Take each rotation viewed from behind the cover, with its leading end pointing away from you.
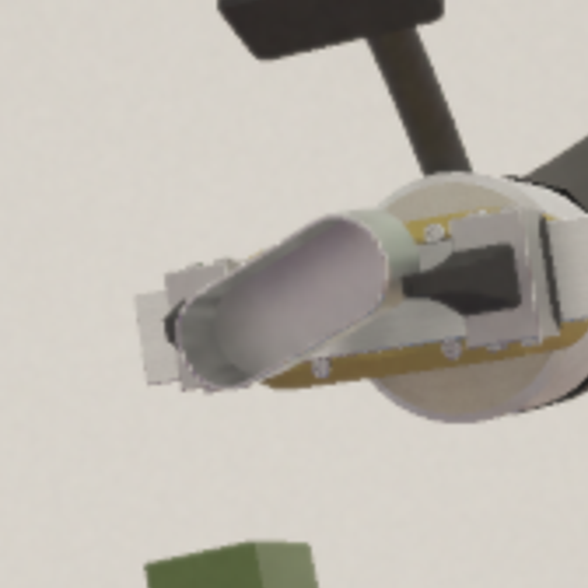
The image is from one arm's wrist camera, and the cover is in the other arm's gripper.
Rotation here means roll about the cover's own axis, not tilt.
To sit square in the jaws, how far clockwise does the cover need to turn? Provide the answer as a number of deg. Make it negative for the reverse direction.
-19
